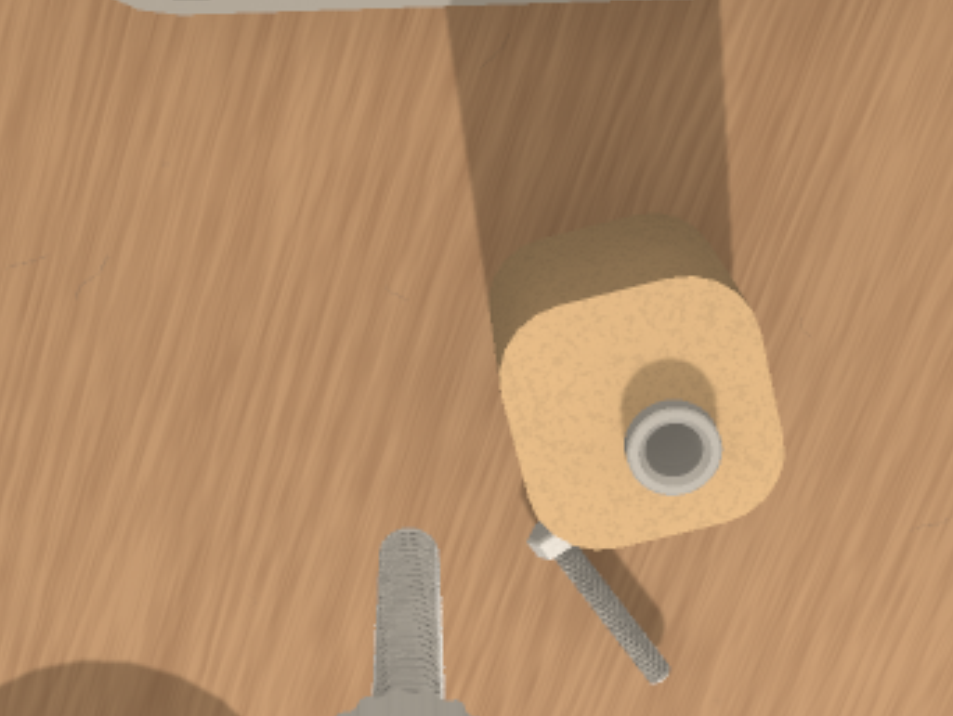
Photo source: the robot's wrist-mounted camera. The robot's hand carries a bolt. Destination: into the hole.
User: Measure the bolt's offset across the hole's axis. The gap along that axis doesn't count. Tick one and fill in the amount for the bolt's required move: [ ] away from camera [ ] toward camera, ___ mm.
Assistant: Away from camera, 9.2 mm
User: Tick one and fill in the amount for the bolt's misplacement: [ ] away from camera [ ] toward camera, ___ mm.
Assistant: Toward camera, 9.2 mm
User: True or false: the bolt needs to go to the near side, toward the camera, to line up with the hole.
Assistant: False
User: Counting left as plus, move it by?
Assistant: -38.9 mm
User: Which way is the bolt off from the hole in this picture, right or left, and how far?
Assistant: Left, 38.9 mm
